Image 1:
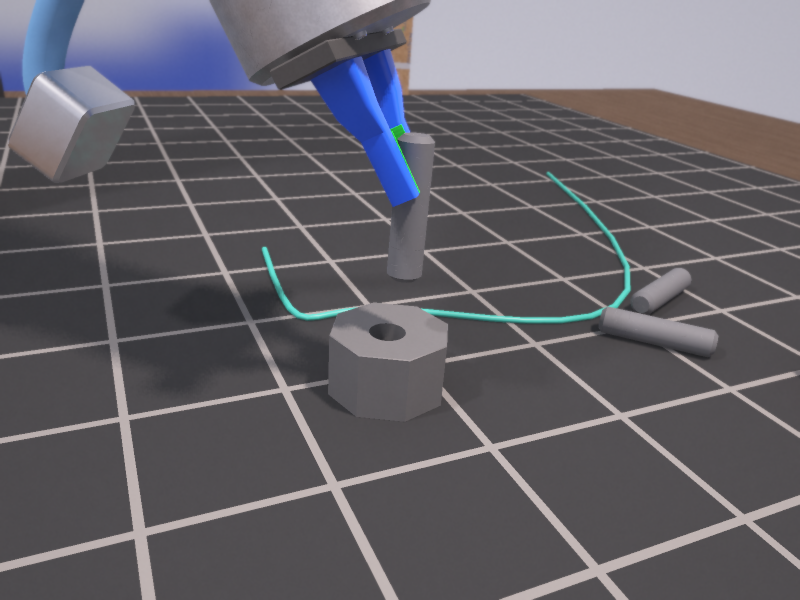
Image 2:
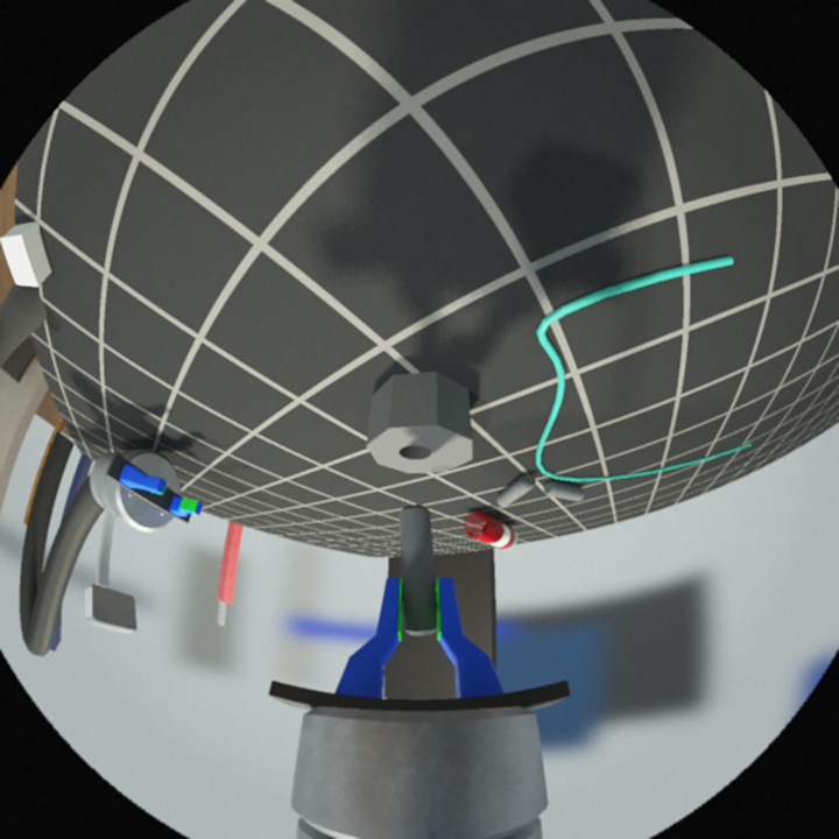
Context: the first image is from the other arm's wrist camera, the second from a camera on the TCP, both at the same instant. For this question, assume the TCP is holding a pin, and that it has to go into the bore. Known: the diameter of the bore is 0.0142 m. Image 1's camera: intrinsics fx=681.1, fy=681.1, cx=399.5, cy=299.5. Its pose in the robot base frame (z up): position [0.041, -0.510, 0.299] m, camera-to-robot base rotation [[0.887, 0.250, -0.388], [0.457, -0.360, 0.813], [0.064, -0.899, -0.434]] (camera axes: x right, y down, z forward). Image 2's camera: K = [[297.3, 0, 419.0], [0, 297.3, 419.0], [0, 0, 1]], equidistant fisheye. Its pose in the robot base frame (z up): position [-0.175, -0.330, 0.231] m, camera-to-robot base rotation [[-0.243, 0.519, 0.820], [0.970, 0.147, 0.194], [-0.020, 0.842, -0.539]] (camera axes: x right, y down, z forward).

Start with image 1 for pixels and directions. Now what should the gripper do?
Tilt the pin's tail end 4° to the near side, pivoting on its leading end. Move the pin 5 mm left and 1 mm to the far side. Then push it straight in.
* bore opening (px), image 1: (387, 331)
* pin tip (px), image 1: (403, 278)
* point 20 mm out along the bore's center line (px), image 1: (390, 284)
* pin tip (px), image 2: (414, 507)
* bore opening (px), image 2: (415, 453)
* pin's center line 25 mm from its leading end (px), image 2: (417, 567)
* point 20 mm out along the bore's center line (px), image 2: (413, 497)
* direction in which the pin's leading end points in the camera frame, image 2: [-0.05, -0.84, 0.54]
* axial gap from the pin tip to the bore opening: 23 mm
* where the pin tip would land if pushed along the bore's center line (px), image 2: (416, 457)
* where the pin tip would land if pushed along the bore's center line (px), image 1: (399, 333)
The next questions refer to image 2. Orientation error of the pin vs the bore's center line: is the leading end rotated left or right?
left
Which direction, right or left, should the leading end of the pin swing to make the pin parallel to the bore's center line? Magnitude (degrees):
4° right
